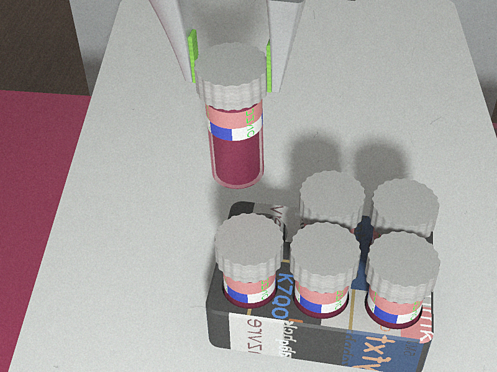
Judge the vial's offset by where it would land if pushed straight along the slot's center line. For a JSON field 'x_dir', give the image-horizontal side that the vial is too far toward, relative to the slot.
left
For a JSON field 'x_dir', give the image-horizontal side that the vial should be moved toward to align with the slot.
right
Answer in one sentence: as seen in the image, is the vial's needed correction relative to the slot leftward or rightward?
Its needed correction is rightward.
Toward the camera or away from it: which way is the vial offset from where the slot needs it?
Away
